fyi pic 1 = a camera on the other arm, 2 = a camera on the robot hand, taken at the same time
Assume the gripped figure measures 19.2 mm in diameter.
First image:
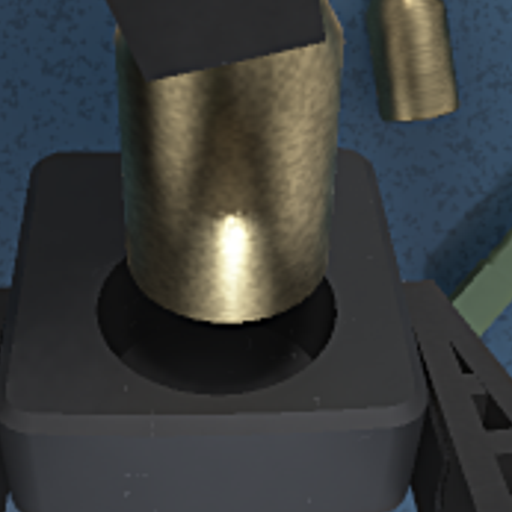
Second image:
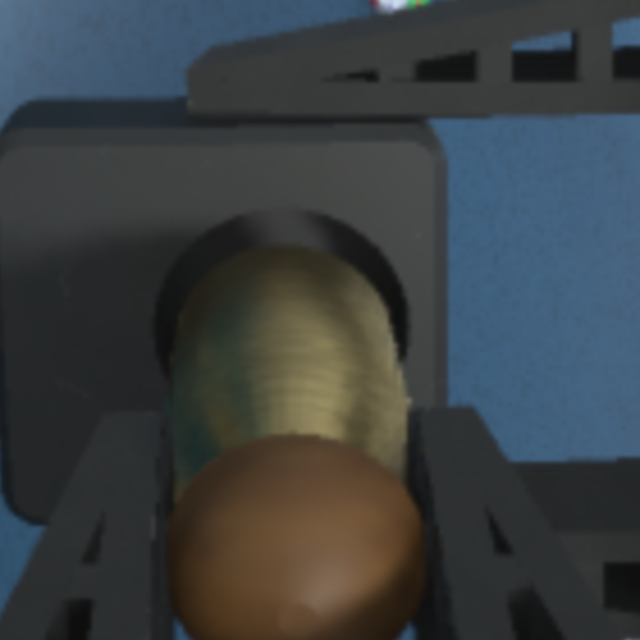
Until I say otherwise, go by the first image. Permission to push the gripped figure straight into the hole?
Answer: Yes. It's lined up and straight, so push it straight in.
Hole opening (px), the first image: (216, 305)
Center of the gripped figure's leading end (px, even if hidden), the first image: (227, 255)
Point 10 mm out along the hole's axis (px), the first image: (217, 233)
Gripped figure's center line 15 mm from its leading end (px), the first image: (228, 132)
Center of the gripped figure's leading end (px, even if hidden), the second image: (283, 344)
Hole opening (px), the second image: (281, 329)
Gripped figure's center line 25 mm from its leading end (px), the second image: (289, 452)
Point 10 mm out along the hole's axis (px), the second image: (284, 365)
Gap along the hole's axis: 7 mm
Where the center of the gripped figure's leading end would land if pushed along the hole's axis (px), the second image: (281, 319)
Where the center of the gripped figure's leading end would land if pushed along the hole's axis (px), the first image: (226, 305)
